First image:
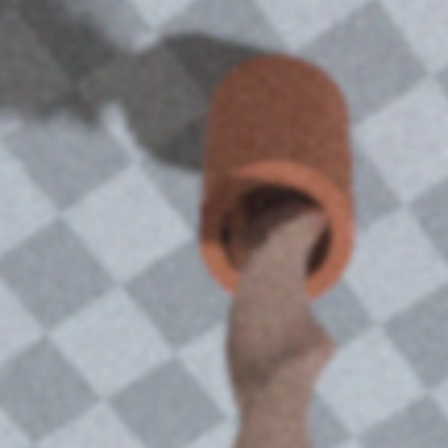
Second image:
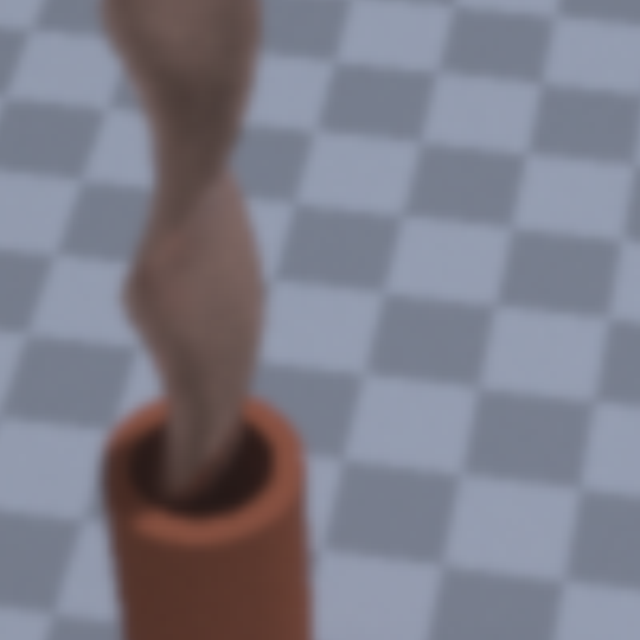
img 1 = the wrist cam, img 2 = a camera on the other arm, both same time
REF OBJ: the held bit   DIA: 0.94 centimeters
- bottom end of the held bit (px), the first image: x=279, y=231
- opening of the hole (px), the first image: x=276, y=236
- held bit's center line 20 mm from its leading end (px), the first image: x=281, y=343
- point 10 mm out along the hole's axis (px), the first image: x=275, y=285
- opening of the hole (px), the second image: x=202, y=464
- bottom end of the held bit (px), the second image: x=199, y=455
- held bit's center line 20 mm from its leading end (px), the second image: x=190, y=246
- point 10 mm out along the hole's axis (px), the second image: x=192, y=362
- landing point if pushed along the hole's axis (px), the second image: x=199, y=457
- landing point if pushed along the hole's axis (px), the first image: x=279, y=230

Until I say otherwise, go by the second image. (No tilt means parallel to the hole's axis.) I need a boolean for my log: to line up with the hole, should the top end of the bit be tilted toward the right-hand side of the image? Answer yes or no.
no

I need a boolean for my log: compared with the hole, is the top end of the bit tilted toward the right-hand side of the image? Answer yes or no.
yes

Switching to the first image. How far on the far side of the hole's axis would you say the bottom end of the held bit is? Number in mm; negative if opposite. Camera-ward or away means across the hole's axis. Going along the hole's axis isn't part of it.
-0.6
